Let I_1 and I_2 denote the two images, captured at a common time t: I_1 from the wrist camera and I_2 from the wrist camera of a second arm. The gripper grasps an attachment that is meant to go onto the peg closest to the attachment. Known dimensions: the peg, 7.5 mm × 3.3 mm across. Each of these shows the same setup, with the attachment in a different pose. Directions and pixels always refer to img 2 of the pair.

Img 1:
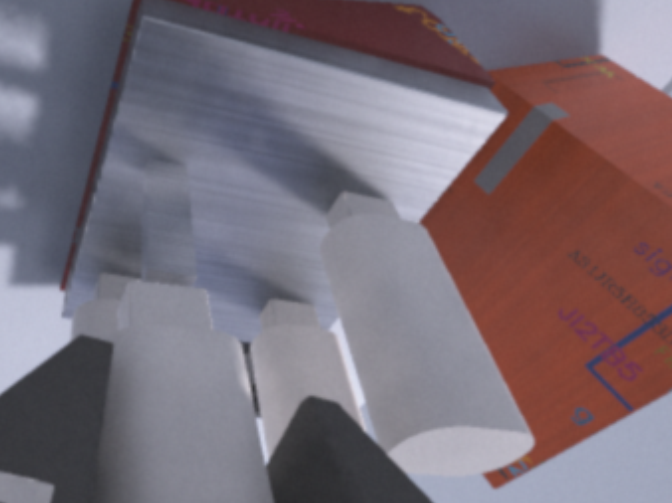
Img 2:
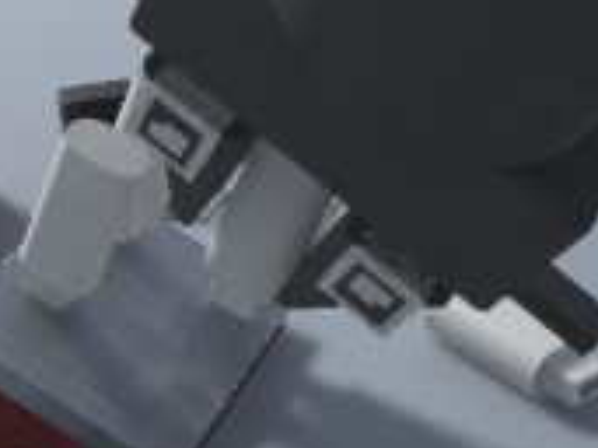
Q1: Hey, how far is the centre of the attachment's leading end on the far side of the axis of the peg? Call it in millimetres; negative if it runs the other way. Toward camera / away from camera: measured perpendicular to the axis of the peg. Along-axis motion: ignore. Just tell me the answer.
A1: 0.8
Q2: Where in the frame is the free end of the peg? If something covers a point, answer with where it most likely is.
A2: x=223, y=310
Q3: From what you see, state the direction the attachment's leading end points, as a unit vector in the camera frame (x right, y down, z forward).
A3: [-0.32, 0.74, 0.60]

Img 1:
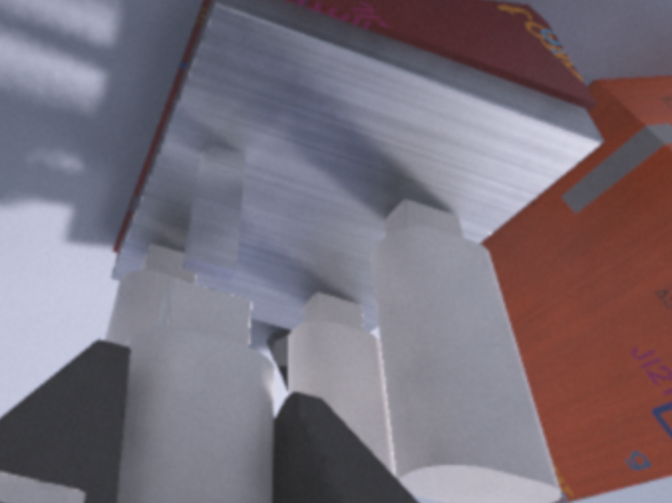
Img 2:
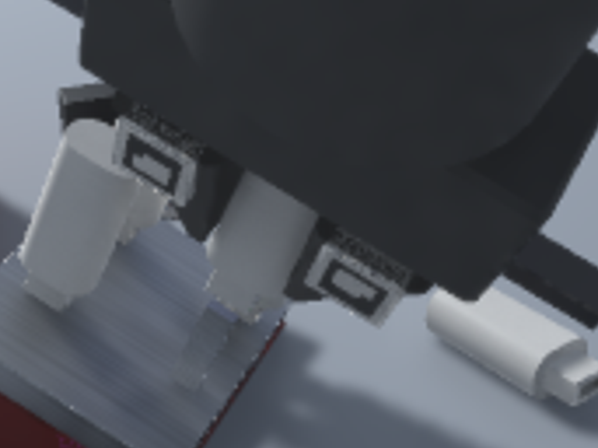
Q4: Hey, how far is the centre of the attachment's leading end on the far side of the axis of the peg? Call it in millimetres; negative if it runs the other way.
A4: 0.0
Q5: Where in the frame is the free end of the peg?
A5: x=223, y=310
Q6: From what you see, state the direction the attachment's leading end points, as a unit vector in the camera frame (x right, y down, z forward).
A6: [-0.37, 0.71, 0.60]

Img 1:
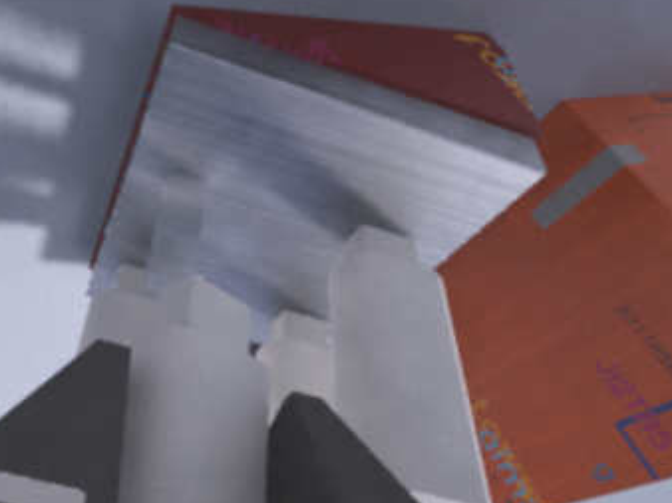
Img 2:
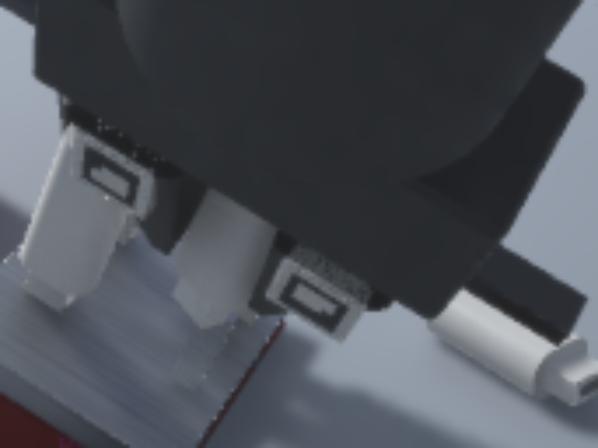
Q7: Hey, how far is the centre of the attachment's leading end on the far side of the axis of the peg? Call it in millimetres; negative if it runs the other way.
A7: -7.7
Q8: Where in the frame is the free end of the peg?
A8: x=223, y=310
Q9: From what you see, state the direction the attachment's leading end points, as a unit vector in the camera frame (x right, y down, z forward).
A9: [-0.38, 0.73, 0.57]
